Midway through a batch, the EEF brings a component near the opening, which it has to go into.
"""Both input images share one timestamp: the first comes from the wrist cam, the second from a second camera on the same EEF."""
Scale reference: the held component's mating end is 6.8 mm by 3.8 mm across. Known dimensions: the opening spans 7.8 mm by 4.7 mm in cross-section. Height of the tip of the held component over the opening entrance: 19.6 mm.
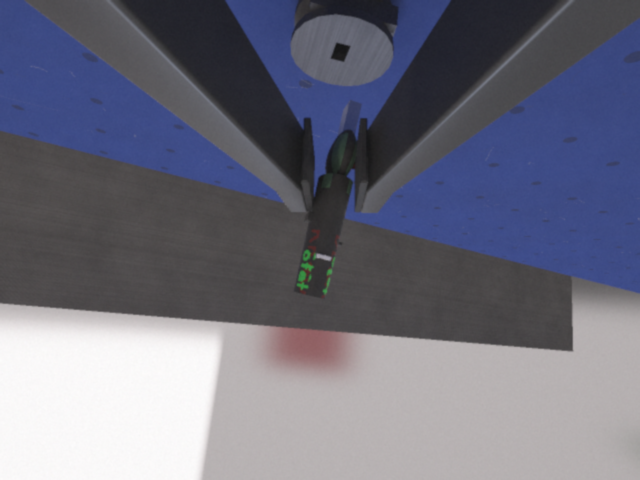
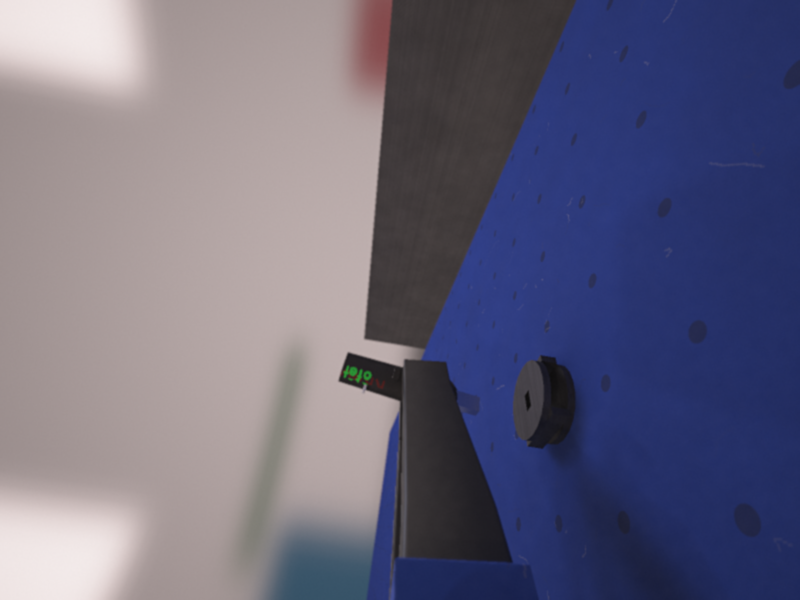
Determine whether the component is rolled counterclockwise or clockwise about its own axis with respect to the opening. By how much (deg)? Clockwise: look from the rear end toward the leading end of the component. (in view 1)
Clockwise, 2°
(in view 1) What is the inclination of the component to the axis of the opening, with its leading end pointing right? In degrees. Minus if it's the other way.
7
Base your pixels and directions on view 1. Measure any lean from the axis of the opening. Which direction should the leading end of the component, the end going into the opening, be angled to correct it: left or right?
left
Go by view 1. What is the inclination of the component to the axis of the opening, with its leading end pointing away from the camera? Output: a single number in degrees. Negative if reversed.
-4
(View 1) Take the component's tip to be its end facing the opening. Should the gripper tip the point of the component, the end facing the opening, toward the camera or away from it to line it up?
Away from it
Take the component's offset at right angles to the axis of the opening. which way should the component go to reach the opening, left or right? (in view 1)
left
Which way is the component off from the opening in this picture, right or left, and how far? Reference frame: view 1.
Right, 6 mm
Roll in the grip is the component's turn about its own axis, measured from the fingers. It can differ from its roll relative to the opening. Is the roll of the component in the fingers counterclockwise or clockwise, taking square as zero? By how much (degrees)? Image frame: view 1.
Clockwise, 15°
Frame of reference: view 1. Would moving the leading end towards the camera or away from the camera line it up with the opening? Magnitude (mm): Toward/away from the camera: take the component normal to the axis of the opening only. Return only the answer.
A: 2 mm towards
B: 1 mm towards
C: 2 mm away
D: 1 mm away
C
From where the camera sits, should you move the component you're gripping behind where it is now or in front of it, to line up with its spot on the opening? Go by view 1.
Behind
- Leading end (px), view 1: (352, 106)
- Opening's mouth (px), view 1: (340, 52)
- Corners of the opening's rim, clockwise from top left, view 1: (336, 42), (350, 46), (344, 62), (330, 58)
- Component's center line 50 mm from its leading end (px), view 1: (315, 268)
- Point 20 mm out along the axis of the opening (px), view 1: (333, 109)
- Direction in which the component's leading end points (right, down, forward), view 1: [0.22, -0.97, 0.12]
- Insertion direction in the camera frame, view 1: [0.11, -0.98, 0.19]
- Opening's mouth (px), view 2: (527, 400)
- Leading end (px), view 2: (477, 406)
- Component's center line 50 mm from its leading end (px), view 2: (361, 371)
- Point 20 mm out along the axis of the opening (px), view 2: (480, 393)
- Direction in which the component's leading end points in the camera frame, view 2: [0.96, 0.29, 0.04]
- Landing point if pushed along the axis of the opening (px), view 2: (524, 414)
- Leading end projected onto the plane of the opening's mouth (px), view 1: (358, 49)
